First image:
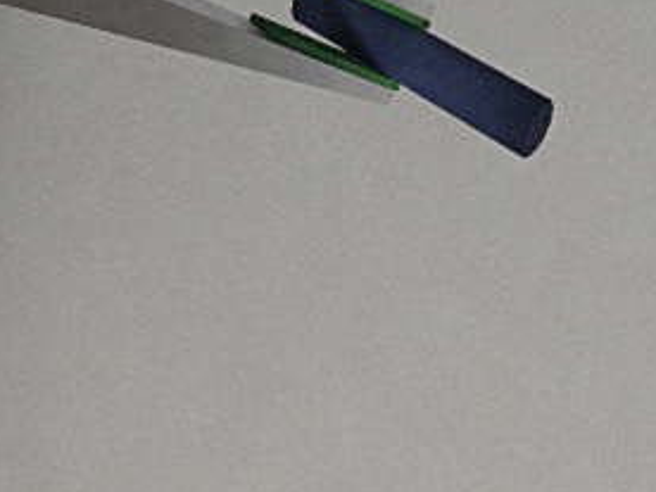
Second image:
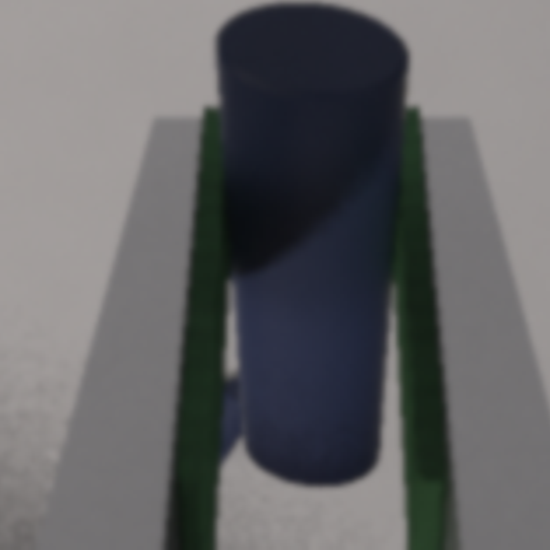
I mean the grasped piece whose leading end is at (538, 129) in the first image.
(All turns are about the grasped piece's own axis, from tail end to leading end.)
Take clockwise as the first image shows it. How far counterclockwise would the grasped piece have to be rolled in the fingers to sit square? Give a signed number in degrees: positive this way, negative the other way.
-7

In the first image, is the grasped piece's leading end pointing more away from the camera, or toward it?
toward
